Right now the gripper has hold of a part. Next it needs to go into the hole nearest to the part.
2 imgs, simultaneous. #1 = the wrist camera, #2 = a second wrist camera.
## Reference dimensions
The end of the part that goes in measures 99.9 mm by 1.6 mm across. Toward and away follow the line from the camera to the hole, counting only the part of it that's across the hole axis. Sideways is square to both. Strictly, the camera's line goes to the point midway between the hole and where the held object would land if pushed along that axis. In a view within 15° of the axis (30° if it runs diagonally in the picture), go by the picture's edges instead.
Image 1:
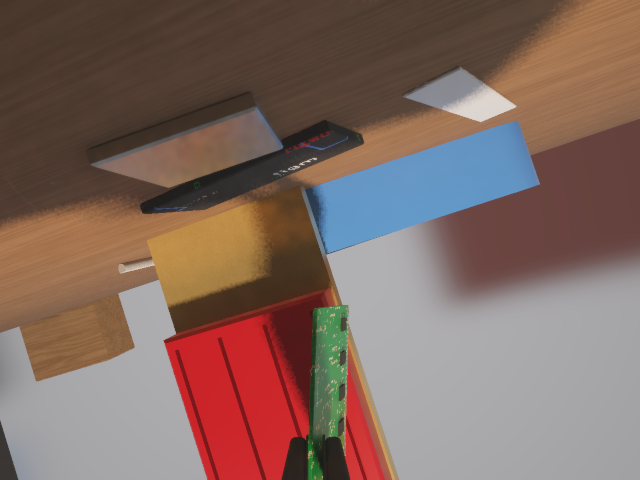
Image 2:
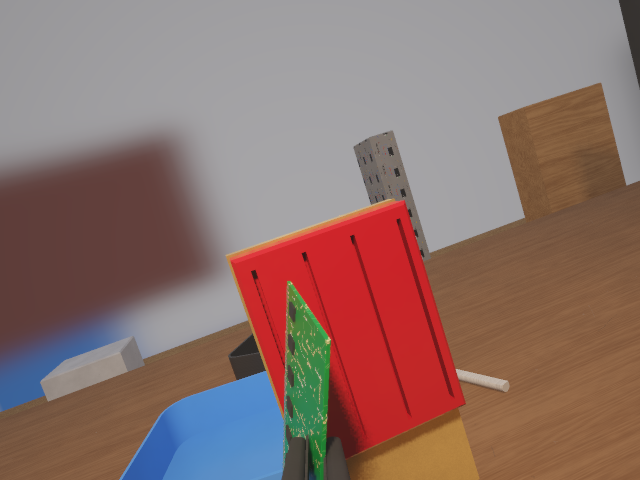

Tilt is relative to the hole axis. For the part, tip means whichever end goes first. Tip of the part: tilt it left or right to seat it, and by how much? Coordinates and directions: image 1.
Left by 6°
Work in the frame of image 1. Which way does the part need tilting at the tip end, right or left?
Left
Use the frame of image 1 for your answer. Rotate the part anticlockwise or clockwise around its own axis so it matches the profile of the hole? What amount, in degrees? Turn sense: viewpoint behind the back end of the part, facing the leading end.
Anticlockwise, 18°
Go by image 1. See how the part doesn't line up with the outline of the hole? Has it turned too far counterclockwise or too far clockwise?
clockwise
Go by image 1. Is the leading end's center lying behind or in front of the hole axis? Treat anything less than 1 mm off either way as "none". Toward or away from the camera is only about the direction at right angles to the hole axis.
In front
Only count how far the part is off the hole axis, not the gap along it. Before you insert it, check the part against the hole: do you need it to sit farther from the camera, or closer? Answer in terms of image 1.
Farther
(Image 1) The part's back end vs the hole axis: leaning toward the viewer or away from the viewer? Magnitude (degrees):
Toward, 9°
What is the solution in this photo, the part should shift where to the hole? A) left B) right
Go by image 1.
A
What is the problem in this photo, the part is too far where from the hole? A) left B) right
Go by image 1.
B
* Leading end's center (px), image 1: (344, 417)
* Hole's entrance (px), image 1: (343, 410)
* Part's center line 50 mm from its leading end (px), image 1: (315, 457)
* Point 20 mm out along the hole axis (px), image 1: (336, 430)
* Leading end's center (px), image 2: (286, 387)
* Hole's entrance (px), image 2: (286, 368)
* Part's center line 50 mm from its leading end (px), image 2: (315, 467)
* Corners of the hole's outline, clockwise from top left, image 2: (252, 275), (256, 273), (319, 456), (315, 458)
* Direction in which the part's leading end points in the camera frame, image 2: [-0.26, -0.21, 0.94]
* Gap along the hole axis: 15.2 mm
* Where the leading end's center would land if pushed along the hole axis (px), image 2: (281, 376)
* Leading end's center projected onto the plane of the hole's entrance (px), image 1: (349, 403)
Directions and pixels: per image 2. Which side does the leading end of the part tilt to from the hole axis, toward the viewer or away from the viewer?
Toward
